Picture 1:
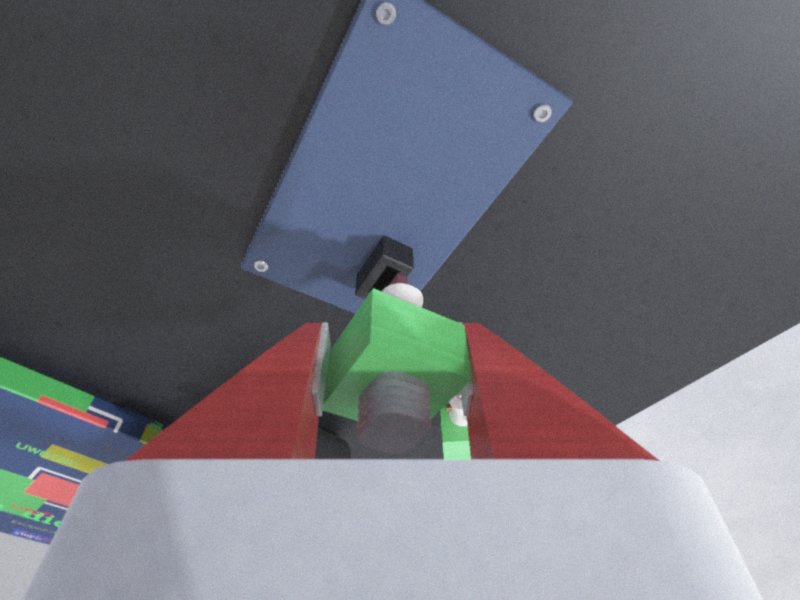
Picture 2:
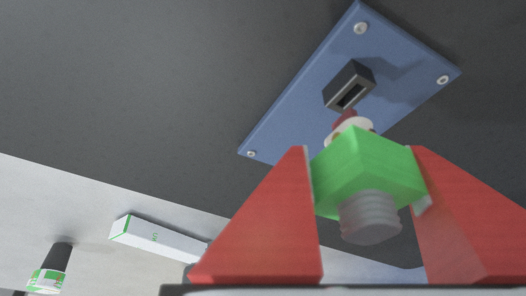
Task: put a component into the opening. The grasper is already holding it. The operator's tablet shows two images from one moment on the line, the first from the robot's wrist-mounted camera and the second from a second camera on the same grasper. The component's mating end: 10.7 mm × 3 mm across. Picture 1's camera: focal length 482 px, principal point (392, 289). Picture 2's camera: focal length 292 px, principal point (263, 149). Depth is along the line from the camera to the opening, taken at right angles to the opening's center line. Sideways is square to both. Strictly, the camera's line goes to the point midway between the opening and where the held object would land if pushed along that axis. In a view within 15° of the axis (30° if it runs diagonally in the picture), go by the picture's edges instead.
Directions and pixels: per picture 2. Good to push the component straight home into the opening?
Not yet. Move the component 4.2 mm right and 2.7 mm towards the camera. Then push it straight in.

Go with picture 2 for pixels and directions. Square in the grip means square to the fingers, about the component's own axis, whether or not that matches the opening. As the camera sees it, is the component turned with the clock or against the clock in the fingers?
with

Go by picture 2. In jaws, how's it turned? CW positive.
+28.4°

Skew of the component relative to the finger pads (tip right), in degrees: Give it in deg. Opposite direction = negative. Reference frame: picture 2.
0.0
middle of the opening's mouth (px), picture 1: (383, 282)
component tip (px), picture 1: (393, 287)
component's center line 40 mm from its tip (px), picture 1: (393, 409)
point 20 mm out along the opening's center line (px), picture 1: (382, 332)
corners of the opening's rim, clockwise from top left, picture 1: (387, 266), (399, 272), (380, 298), (368, 293)
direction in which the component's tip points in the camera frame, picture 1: [0.00, -0.66, 0.75]
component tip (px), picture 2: (343, 117)
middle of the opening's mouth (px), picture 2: (350, 96)
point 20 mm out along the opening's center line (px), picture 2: (361, 136)
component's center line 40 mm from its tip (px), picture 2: (366, 215)
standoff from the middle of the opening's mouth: 6.8 mm
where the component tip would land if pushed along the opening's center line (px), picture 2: (340, 104)
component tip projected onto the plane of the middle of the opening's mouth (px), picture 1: (393, 272)
